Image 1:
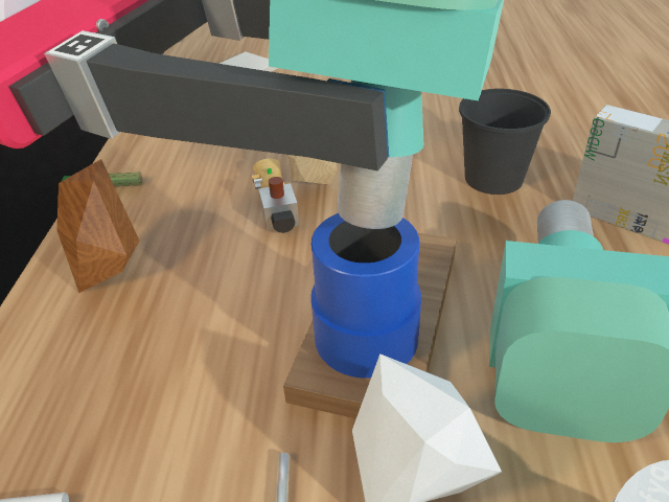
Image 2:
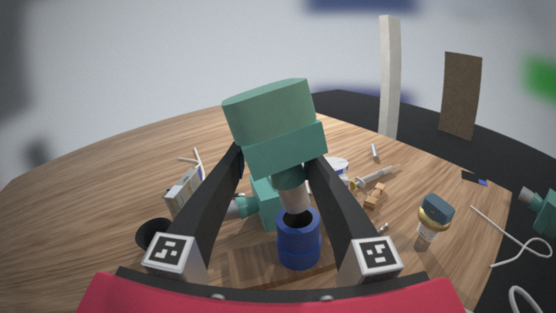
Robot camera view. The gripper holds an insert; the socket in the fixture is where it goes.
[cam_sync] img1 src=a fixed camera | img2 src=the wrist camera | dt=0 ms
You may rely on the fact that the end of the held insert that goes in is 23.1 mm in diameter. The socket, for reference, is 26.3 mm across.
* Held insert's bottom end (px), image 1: (369, 213)
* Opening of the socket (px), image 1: (365, 239)
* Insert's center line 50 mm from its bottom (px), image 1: (388, 67)
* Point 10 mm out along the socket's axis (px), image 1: (364, 216)
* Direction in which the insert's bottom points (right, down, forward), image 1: [-0.08, 0.85, 0.52]
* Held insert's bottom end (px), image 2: (297, 205)
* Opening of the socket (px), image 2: (297, 217)
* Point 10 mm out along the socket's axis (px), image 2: (297, 209)
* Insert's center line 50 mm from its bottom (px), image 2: (281, 153)
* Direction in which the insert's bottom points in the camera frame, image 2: [0.28, 0.87, 0.40]
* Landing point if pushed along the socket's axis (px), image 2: (297, 216)
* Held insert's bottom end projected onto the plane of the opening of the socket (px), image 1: (370, 241)
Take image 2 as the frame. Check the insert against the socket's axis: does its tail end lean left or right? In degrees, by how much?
Left, 11°
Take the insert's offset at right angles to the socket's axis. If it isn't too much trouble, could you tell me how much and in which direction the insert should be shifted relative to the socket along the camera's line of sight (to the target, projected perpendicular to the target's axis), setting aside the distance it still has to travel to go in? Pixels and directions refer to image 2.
2 mm toward the camera
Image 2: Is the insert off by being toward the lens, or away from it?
Away from the lens, 2 mm.
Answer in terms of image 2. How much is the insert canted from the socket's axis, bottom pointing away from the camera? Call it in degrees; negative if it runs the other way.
-1
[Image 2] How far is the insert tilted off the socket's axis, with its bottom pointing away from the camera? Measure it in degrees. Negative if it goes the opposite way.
-1
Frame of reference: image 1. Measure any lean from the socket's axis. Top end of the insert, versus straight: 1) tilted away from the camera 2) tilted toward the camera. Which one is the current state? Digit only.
1
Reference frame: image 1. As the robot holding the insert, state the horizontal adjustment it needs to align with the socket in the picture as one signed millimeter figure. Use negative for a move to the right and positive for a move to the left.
+2 mm
